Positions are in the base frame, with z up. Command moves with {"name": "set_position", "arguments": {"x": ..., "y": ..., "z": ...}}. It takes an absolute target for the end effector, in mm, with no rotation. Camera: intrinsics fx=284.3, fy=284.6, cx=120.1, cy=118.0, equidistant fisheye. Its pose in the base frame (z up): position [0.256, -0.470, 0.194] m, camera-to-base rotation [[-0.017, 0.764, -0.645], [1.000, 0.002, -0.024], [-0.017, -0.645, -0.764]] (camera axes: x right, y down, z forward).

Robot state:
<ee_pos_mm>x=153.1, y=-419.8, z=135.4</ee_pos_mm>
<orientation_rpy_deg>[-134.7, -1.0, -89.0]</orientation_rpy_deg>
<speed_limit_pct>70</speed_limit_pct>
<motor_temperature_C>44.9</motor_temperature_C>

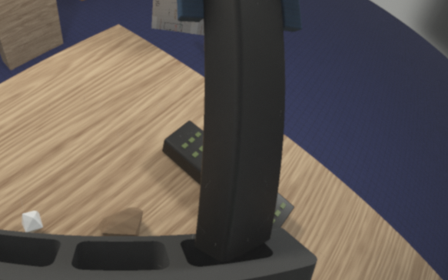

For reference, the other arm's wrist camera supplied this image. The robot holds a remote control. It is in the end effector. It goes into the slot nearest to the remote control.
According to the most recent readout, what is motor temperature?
44.9 C
